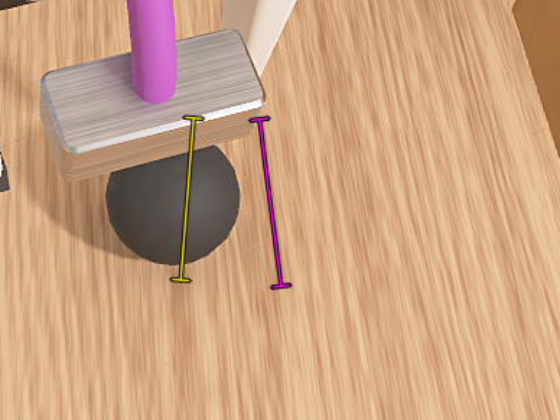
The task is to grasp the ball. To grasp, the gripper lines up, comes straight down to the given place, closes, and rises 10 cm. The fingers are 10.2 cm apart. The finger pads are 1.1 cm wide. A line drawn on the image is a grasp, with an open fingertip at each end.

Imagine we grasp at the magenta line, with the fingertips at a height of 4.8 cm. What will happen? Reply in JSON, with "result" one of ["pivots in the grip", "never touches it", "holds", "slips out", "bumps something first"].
{"result": "never touches it"}
